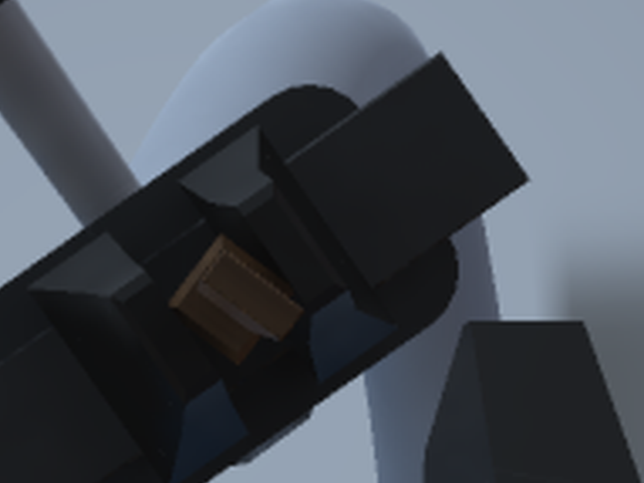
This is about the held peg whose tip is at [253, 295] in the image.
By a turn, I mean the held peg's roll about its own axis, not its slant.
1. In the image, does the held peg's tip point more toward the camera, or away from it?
Toward

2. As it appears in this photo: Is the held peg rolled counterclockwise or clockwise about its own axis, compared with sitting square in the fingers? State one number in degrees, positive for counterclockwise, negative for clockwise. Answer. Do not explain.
18
